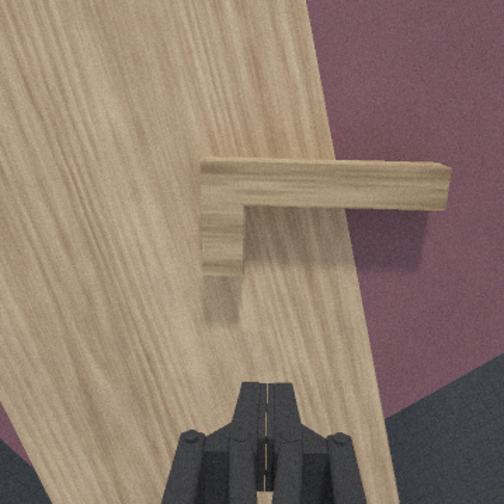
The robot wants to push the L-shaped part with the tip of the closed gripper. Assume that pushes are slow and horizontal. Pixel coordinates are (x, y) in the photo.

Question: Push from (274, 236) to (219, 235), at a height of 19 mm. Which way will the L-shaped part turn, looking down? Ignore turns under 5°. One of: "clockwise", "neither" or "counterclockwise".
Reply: clockwise
